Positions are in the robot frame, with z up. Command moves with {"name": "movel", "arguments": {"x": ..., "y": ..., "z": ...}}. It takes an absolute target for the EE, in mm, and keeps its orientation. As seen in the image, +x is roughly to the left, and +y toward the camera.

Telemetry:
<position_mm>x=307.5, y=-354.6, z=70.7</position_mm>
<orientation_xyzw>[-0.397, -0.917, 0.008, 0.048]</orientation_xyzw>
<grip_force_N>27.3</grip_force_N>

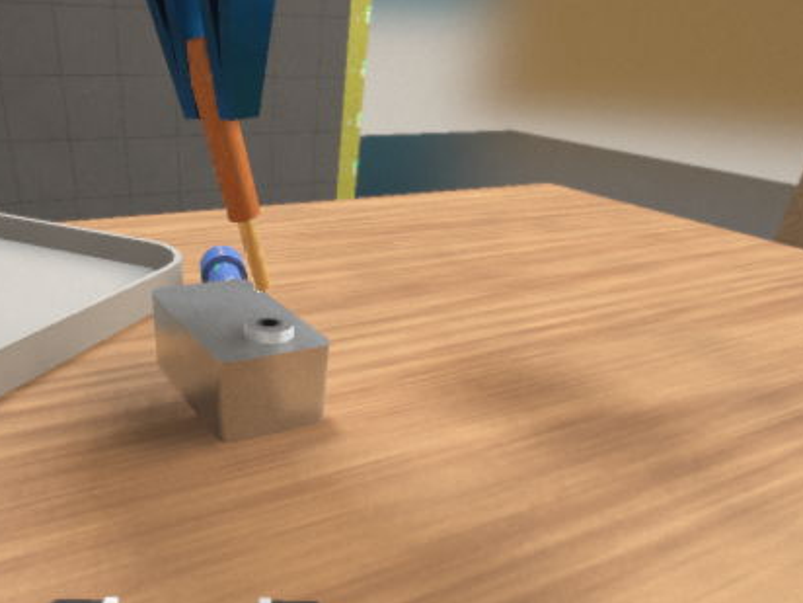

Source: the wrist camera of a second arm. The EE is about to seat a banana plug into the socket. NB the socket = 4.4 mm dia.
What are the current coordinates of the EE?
x=307.5, y=-354.6, z=70.7
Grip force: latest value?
27.3 N
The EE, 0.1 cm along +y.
{"name": "movel", "arguments": {"x": 307.5, "y": -353.6, "z": 70.7}}
